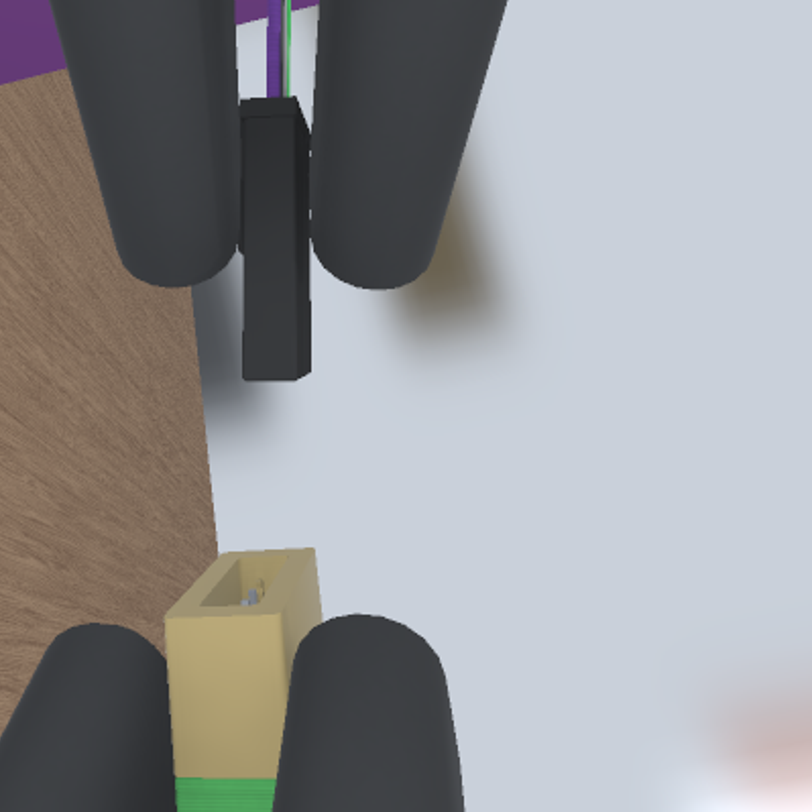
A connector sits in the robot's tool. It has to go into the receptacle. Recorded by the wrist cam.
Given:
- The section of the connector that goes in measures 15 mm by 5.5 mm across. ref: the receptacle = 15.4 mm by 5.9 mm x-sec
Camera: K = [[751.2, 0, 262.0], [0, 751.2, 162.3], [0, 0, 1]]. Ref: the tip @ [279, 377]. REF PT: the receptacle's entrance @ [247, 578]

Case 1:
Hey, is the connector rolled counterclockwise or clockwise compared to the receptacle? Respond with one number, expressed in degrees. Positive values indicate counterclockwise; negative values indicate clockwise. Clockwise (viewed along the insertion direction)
4
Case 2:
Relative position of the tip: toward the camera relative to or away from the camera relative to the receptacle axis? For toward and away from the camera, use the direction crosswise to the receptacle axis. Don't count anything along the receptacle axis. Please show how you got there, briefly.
Tip at [279, 377], receptacle at [247, 578]
Gap along the axis ≈ 19.5 mm
Pushed straight in, it lands at [300, 575]
Its miss has a component of 3.4 px toward the camera
Scale that way ≈ 3.01 px/mm
Offset = 3.4 / 3.01 = 1.1 mm
Final answer: Toward
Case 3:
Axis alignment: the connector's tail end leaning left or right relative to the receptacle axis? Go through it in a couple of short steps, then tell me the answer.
Tip at [279, 377]
20 mm back along its center line: [279, 193]
If it were straight, that would be at [260, 194]
The difference has a component of 18.6 px right
At about 8.83 px/mm, that's 18.6 / 8.83 = 2.1 mm
Its tail end leans asin(2.1 / 20) = 6° that way, so its tip points left
Final answer: Right
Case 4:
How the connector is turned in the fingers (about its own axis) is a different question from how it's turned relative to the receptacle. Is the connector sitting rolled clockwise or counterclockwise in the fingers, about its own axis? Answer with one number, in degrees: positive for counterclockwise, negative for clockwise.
-8
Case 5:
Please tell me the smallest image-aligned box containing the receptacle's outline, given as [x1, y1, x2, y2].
[197, 555, 289, 607]
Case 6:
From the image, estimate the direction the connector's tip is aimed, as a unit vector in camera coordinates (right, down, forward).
[0.00, 0.98, -0.22]
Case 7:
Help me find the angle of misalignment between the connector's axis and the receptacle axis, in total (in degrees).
6°
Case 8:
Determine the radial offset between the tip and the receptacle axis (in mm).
5.5 mm
